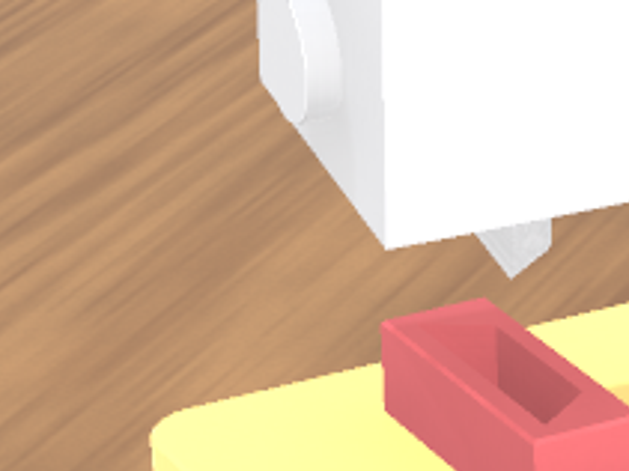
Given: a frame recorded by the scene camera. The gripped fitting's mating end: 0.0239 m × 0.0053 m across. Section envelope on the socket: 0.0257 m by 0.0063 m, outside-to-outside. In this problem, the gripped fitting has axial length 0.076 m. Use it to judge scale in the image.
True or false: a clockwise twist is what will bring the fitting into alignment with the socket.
False
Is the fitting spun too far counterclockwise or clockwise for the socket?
Clockwise
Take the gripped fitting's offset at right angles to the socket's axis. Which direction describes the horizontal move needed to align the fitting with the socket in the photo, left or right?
Right
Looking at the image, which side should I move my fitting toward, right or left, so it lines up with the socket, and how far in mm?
Right, 1.4 mm
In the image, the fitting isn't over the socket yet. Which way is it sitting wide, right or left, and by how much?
Left, 1.4 mm
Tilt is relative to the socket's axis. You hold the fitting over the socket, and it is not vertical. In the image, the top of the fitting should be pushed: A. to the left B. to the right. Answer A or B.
A
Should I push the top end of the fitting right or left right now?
Left
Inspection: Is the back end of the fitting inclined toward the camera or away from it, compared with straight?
The back end is inclined 7° toward the camera.
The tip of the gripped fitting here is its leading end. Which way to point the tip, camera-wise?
Toward the camera.
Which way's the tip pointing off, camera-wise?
Away from the camera.
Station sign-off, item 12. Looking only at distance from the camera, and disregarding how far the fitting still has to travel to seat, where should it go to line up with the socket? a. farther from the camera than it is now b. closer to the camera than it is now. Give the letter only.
b
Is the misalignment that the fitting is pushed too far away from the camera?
Yes
